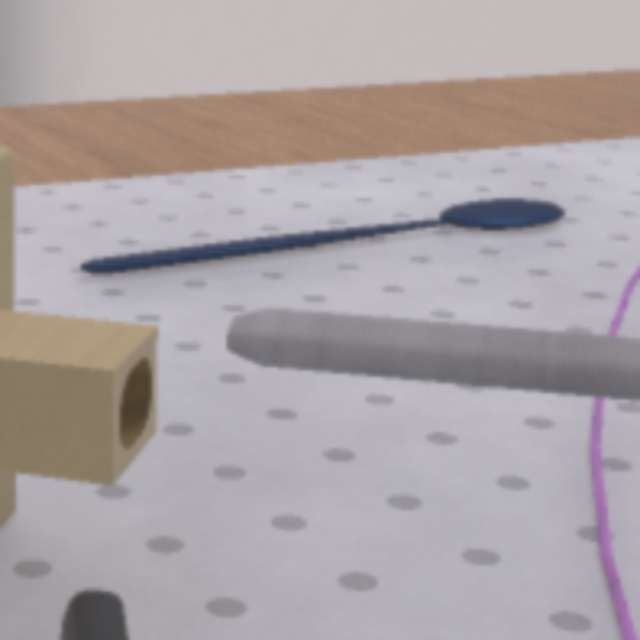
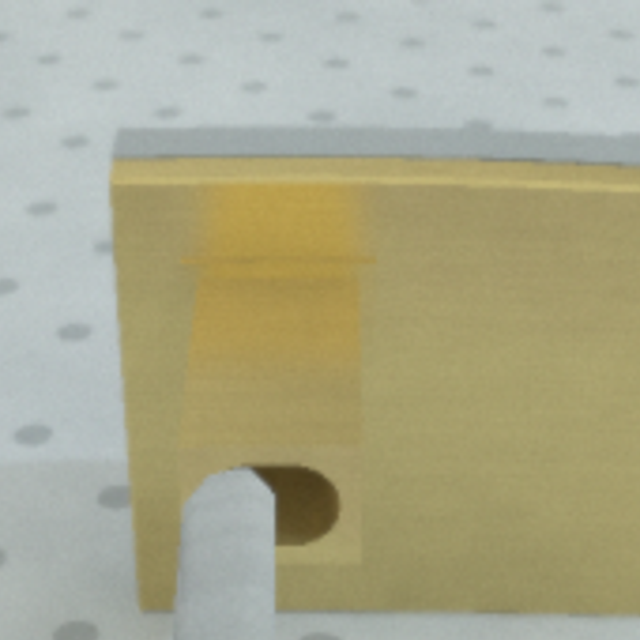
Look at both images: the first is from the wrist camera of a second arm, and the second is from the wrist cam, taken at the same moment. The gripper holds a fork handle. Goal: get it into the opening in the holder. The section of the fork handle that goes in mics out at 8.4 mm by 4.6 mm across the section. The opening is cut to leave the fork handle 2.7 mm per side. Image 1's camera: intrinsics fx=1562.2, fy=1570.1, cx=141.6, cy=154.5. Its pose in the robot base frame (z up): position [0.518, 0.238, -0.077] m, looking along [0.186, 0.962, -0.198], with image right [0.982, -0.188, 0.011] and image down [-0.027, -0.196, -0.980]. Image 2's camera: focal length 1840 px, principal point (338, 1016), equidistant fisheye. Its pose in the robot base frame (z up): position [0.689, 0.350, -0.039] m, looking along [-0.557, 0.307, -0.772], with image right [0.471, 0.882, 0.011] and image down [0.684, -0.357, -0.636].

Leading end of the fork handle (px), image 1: (231, 333)
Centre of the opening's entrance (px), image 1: (136, 403)
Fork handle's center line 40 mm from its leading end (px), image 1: (585, 364)
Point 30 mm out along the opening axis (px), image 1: (380, 432)
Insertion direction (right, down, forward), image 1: [-0.96, -0.07, 0.28]
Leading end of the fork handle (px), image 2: (230, 483)
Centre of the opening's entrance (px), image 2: (271, 506)
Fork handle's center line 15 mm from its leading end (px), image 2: (225, 580)
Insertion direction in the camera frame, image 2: [-0.01, -0.77, 0.64]
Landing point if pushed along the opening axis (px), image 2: (235, 411)
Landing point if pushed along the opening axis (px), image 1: (128, 323)
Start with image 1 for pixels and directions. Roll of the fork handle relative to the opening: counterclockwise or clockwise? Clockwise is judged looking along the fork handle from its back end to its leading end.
Counterclockwise
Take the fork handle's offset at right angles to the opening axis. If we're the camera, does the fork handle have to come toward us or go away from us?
away from us
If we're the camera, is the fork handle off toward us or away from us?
toward us
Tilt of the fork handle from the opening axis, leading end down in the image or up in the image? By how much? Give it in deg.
Down, 0.9°
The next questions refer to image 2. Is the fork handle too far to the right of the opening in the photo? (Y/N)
N
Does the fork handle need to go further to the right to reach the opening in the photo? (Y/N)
Y
